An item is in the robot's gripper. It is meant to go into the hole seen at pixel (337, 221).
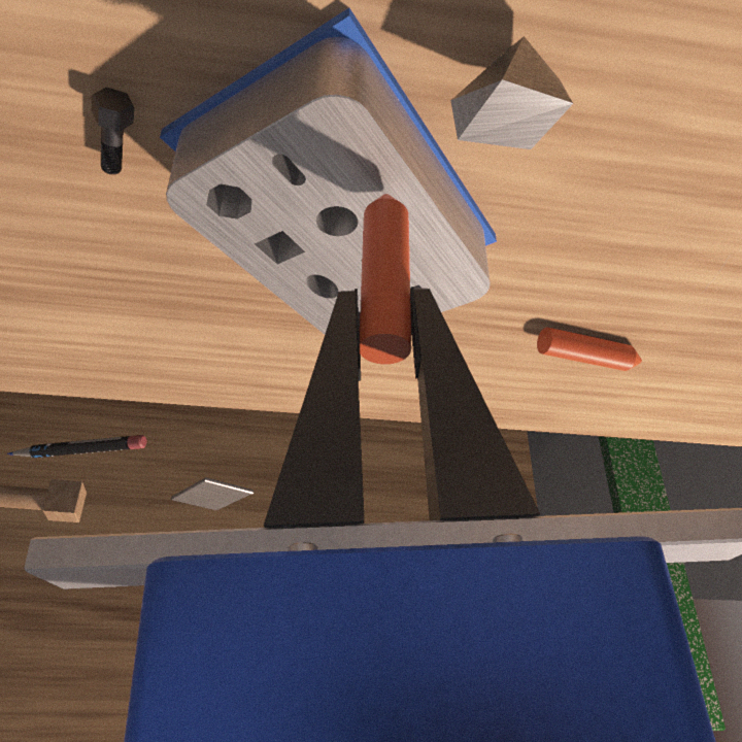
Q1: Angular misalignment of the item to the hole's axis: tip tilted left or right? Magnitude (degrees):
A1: right, 1°

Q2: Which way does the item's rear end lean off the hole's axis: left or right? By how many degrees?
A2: left, 1°

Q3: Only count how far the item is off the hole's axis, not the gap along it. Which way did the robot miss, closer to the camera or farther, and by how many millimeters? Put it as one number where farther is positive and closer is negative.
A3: -11.4 mm

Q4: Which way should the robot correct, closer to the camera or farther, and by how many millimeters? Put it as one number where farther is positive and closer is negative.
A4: +11.4 mm

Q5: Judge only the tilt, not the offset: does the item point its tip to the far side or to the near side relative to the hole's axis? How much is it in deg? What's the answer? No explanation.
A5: far side, 3°

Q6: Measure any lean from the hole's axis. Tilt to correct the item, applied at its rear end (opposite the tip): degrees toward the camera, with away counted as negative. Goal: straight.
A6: -3°

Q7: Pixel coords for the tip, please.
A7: (386, 197)

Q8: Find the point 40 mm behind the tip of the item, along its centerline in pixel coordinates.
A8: (385, 317)

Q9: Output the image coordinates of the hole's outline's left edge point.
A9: (316, 221)

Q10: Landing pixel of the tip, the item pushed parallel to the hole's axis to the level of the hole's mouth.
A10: (386, 191)

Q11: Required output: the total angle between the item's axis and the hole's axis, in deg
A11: 3°
